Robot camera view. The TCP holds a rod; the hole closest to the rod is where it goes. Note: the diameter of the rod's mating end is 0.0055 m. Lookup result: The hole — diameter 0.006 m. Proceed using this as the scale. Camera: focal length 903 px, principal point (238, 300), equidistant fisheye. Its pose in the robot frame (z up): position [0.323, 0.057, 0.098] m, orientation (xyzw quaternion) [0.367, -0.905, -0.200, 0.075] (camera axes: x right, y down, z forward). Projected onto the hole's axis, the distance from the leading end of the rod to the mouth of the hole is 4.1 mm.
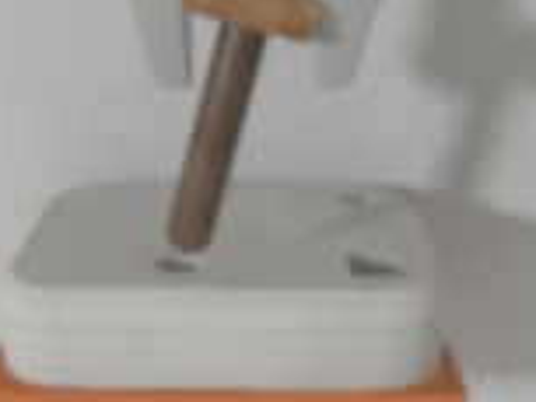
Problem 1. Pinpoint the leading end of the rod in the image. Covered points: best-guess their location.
(184, 251)
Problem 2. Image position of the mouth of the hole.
(178, 263)
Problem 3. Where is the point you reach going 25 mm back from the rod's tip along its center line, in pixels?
(240, 45)
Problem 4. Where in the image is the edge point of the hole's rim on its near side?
(178, 273)
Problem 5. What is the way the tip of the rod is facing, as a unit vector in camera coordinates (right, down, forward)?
[-0.26, 0.88, 0.40]
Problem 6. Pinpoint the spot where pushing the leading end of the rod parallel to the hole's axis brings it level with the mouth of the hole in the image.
(185, 283)
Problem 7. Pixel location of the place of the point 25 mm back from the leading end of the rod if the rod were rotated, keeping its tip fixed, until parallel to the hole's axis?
(180, 37)
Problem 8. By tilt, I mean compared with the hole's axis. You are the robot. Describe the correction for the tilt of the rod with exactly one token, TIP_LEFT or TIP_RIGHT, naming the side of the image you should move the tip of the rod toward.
TIP_RIGHT
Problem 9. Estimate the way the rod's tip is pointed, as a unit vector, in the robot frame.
[-0.49, 0.87, 0.00]
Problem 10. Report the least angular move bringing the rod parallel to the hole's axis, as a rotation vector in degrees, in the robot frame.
[0, 0, 15]
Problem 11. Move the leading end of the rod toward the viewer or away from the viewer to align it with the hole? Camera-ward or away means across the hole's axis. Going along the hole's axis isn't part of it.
away
